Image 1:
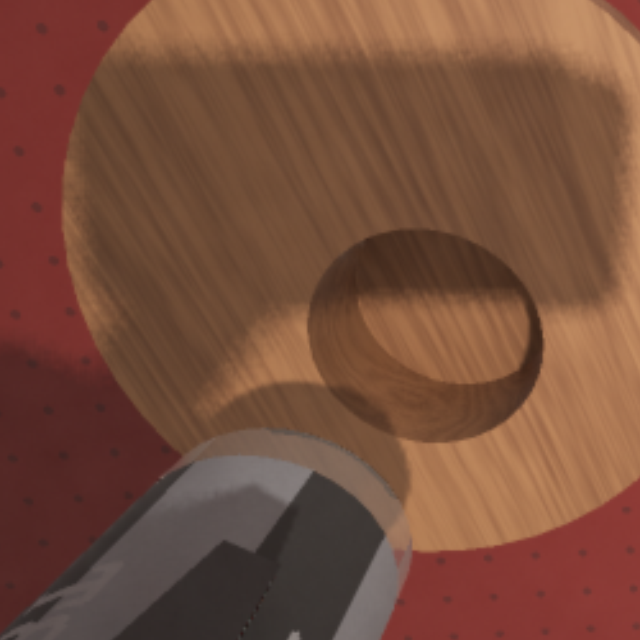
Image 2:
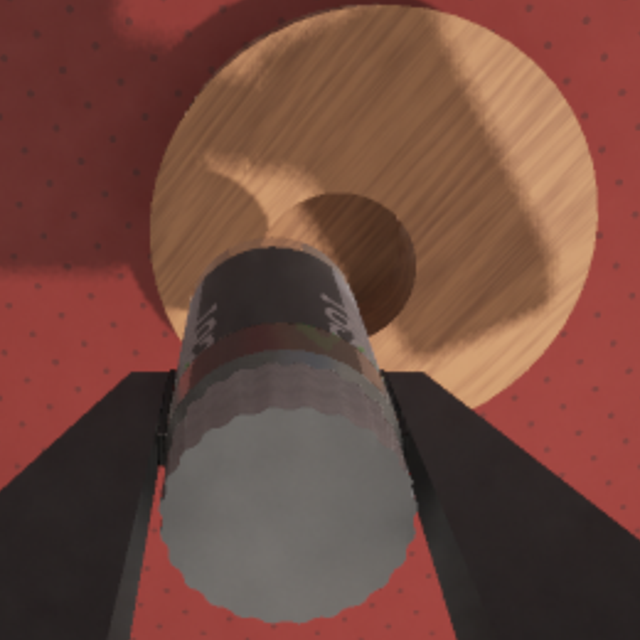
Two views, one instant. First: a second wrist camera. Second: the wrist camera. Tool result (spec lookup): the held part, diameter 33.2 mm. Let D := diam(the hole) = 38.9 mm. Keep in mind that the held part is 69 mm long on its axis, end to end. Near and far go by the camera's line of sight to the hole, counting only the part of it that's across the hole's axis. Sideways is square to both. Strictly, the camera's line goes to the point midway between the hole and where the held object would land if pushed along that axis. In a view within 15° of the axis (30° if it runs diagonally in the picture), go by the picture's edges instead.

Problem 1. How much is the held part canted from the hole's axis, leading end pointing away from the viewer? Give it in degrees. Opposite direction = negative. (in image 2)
0
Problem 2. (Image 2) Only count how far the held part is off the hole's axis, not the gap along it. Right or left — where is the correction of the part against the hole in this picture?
Right
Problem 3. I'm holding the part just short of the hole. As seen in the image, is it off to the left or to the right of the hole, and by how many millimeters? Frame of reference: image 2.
To the left, 15.7 mm
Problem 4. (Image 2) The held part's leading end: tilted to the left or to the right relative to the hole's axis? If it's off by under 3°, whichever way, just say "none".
none
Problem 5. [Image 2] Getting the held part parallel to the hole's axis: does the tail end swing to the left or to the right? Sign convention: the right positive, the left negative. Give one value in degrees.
0
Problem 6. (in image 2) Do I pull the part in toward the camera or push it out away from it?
Push it out away from the camera, 5.7 mm.
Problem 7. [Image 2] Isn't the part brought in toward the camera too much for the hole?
Yes
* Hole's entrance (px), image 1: (426, 340)
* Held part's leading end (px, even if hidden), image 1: (290, 529)
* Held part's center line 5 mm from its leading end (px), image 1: (274, 553)
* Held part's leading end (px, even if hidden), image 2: (271, 313)
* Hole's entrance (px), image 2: (335, 271)
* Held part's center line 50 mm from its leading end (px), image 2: (281, 441)
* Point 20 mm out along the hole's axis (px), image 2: (345, 300)
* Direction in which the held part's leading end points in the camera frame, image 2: [0.00, -0.35, 0.94]
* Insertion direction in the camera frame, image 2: [0.00, -0.35, 0.94]
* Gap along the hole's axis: 33.3 mm
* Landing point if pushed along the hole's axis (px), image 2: (267, 262)
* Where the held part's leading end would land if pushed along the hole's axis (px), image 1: (372, 410)
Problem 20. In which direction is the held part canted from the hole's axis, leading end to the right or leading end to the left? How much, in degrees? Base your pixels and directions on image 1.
0°
